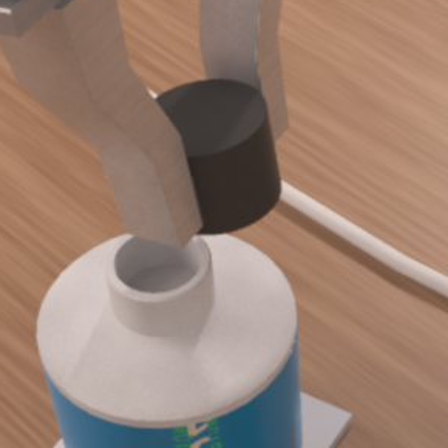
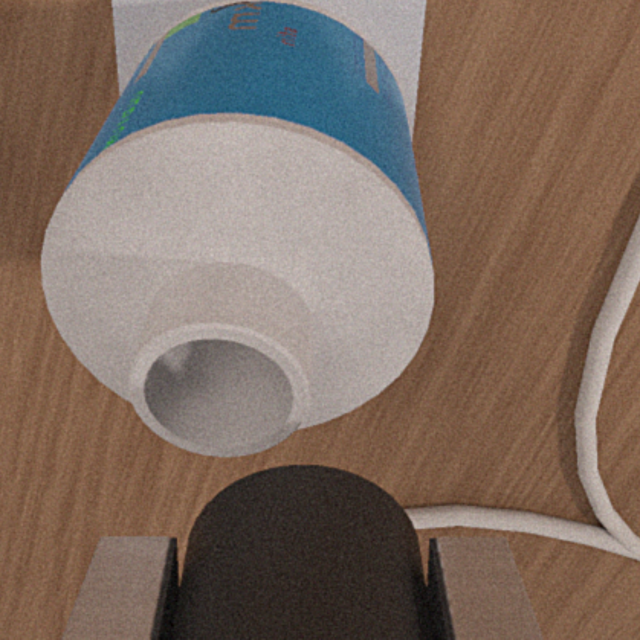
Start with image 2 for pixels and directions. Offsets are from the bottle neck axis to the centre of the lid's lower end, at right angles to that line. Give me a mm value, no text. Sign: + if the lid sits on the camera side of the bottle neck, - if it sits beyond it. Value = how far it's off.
-10

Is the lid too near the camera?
No

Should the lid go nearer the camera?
Yes

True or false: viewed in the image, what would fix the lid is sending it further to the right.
False

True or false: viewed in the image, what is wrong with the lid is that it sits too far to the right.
True

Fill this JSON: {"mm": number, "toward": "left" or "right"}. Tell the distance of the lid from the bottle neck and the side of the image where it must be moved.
{"mm": 15, "toward": "left"}

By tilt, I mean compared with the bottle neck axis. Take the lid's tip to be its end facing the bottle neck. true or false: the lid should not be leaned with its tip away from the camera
true

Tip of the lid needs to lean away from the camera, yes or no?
No
